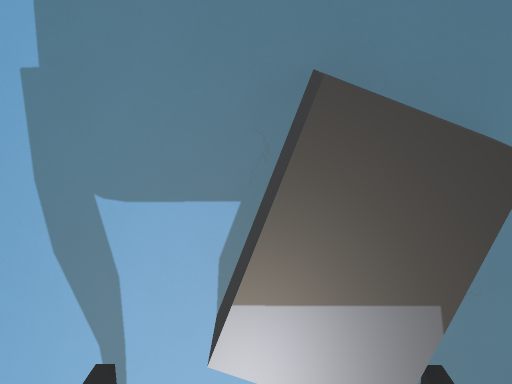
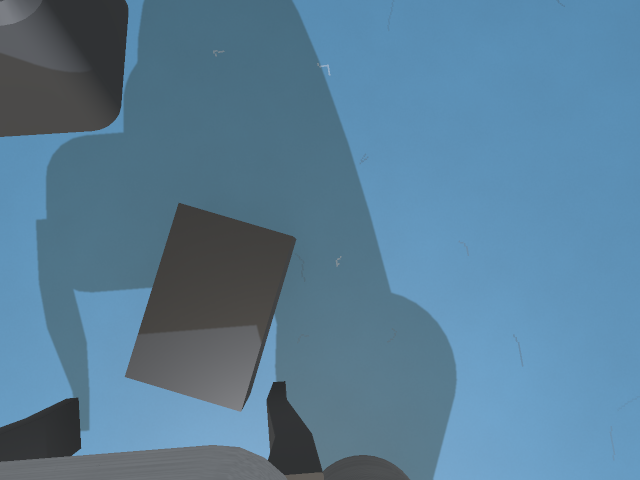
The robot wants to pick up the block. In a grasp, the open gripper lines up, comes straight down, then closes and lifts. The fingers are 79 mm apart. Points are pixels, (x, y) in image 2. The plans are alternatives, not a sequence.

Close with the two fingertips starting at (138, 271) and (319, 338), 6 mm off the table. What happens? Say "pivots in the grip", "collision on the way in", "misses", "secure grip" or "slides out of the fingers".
secure grip

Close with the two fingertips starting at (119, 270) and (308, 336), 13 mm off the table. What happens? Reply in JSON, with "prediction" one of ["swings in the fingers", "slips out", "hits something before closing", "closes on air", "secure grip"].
{"prediction": "secure grip"}

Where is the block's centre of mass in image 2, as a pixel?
(216, 303)

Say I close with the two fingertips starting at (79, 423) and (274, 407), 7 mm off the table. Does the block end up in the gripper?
No

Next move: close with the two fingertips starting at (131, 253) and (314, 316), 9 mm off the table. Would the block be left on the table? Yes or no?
No

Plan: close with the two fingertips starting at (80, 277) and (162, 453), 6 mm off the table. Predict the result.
A finger catches its edge, and pushes it aside.

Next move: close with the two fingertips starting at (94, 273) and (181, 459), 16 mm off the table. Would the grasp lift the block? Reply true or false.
false

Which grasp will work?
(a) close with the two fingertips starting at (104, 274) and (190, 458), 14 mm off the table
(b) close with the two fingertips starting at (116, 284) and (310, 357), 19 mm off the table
(b)

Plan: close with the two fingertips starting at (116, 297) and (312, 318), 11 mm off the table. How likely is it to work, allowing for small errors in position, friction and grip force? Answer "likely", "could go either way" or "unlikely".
likely

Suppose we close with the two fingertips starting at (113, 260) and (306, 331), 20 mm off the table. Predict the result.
It's held firmly, and lifts cleanly.
